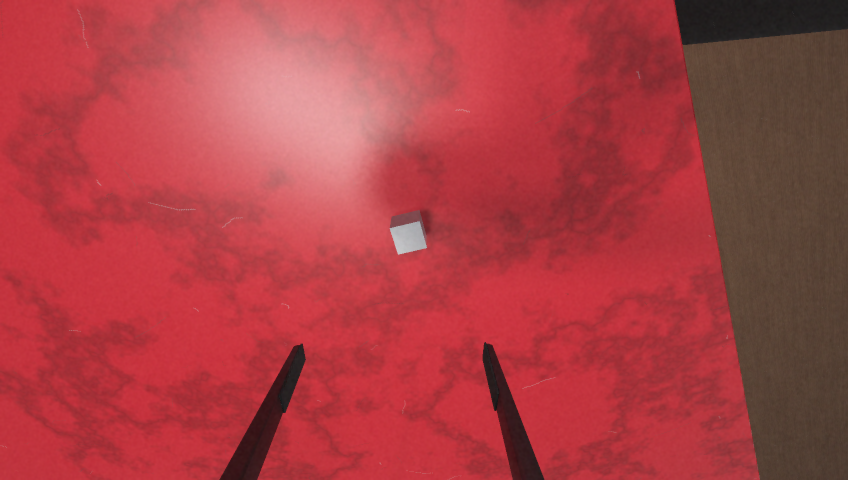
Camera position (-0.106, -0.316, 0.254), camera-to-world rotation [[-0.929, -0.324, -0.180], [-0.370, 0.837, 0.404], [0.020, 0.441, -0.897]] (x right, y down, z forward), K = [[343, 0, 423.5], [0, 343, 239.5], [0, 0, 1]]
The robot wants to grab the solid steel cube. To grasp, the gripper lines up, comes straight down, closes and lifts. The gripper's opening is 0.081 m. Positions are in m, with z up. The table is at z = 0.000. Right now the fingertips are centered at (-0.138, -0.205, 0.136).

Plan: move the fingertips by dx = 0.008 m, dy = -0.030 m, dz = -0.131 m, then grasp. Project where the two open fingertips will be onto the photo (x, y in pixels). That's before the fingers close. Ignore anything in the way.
(353, 193) and (460, 194)

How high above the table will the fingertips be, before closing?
0.006 m

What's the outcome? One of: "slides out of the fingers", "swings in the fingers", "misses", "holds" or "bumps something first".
misses

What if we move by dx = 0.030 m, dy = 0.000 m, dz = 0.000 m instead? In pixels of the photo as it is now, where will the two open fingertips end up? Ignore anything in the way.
(236, 333) and (422, 332)
